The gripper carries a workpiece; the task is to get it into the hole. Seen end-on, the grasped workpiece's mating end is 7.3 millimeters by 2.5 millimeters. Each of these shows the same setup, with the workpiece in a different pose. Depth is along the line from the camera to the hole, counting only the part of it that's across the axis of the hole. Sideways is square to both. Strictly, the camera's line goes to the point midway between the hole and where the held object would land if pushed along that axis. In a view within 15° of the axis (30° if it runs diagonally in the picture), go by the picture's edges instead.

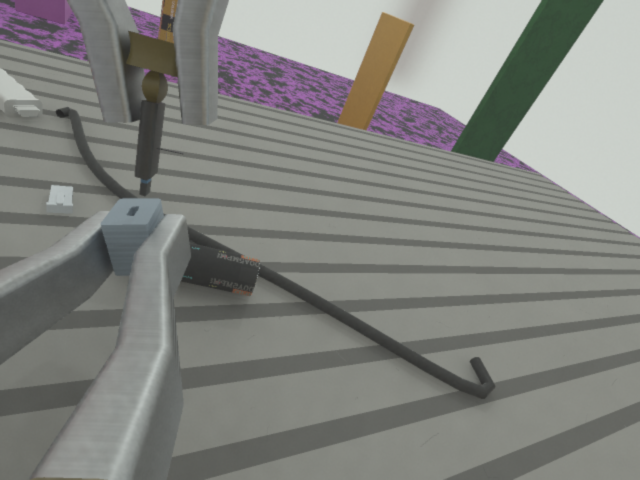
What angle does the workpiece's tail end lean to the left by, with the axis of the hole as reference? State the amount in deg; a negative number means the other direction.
-16
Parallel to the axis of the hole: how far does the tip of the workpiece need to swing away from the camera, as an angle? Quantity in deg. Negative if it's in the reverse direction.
+7
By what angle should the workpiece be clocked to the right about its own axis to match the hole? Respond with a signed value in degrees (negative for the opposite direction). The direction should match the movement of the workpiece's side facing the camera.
-2
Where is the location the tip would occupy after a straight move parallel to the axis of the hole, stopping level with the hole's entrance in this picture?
(148, 210)
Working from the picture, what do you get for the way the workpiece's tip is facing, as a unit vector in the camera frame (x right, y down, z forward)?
[-0.24, 0.92, 0.30]

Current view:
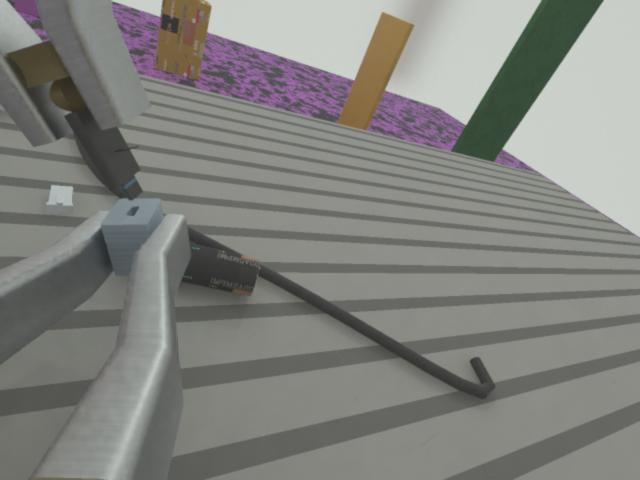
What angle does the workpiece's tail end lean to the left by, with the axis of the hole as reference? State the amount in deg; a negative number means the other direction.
+16
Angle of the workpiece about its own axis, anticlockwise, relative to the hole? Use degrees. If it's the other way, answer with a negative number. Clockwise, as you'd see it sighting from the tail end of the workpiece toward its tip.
-18
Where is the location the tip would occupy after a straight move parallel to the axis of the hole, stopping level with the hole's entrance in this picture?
(138, 210)
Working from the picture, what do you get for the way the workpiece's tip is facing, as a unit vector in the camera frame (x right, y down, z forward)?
[0.23, 0.81, 0.54]

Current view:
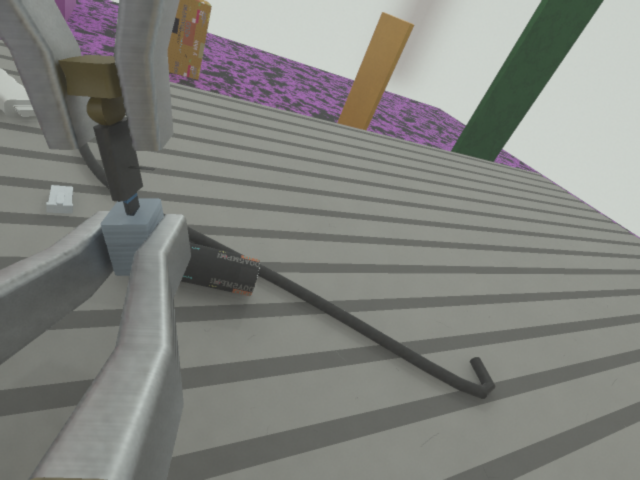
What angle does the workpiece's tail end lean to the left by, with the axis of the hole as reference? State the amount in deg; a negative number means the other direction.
0
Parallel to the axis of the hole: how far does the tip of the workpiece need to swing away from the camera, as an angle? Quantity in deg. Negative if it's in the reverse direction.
0
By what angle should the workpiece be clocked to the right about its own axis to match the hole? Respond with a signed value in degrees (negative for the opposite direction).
+12
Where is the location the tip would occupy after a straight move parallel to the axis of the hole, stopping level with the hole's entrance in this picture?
(132, 210)
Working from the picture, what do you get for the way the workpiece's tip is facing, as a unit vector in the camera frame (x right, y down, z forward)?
[-0.06, 0.85, 0.52]

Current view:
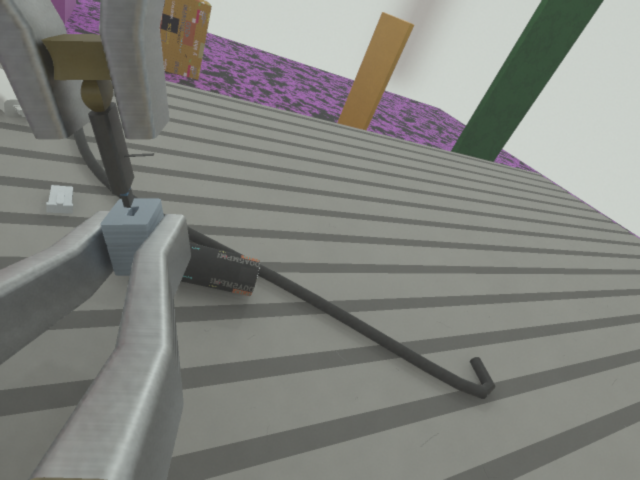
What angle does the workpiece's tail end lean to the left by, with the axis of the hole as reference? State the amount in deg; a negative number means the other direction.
+2
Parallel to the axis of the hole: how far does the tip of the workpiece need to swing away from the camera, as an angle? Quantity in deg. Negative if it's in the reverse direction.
-2
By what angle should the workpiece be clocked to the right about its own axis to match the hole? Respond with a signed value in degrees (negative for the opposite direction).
-7
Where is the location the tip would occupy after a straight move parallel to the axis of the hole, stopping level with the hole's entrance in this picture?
(132, 219)
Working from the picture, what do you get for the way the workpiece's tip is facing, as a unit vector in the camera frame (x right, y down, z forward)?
[-0.04, 0.83, 0.55]

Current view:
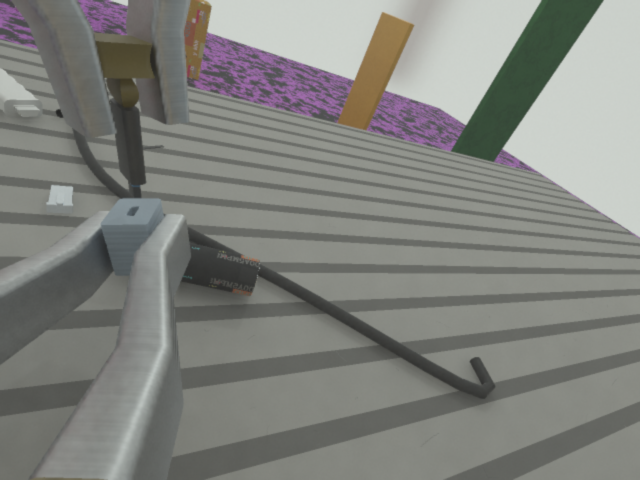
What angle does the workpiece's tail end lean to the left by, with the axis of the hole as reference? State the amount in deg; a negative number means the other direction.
-5
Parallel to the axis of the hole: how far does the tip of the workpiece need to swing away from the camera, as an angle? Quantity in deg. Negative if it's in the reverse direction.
-3
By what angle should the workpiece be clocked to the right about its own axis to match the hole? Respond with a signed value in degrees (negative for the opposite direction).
-34
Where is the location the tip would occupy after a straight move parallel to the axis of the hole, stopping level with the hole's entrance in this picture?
(138, 210)
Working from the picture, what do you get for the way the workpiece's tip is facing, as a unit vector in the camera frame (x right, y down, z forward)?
[-0.15, 0.84, 0.52]

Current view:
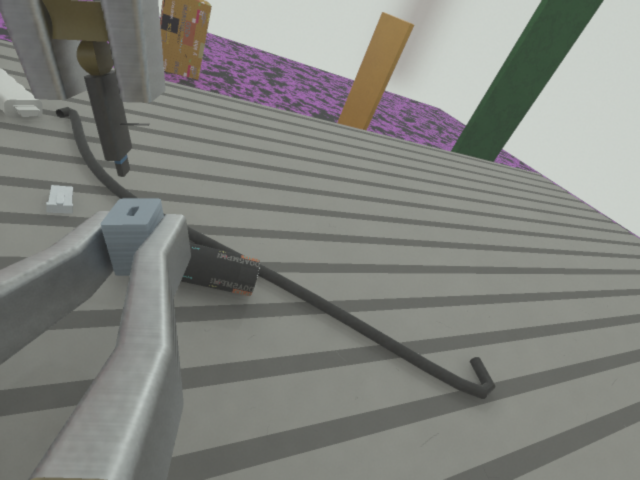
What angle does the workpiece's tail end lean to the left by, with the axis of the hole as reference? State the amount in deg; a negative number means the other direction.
0
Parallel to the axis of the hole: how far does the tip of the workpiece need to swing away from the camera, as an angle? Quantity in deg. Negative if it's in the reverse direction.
0
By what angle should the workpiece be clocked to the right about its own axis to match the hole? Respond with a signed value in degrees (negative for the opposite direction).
0
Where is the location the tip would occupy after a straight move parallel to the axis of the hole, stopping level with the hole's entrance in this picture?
(132, 210)
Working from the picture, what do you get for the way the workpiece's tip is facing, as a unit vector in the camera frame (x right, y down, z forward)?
[-0.06, 0.85, 0.52]

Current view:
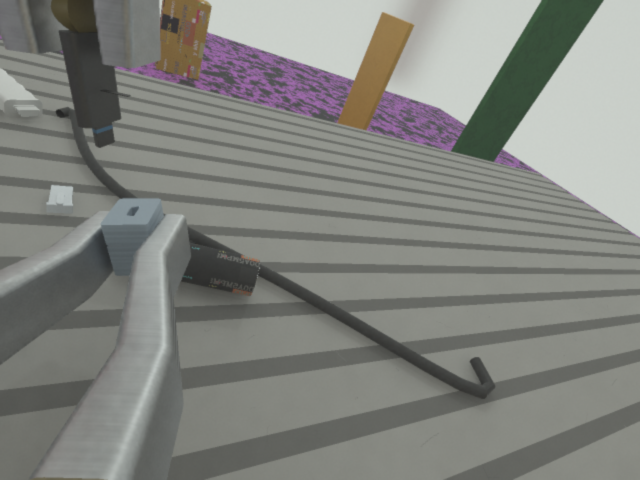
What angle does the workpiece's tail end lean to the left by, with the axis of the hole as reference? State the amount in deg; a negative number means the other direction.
-4
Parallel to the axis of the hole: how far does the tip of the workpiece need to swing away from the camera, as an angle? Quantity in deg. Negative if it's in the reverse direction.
-3
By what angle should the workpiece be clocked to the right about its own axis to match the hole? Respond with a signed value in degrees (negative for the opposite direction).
+21
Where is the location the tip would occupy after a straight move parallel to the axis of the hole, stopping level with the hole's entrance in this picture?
(122, 216)
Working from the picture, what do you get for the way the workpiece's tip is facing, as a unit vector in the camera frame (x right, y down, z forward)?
[-0.14, 0.84, 0.52]

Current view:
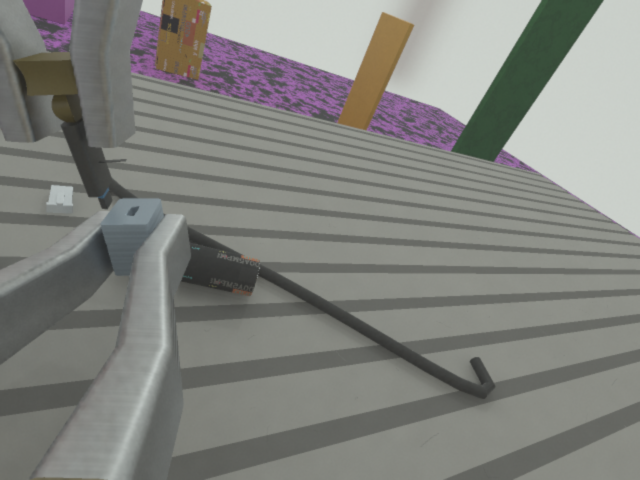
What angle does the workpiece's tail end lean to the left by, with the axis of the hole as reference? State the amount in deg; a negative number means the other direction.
+4
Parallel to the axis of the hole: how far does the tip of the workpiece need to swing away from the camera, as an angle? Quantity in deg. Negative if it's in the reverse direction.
-1
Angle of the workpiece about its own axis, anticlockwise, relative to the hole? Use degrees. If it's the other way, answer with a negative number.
+4
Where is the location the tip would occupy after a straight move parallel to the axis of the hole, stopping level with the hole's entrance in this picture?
(107, 205)
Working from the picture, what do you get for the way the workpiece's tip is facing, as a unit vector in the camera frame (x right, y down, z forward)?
[0.00, 0.83, 0.56]
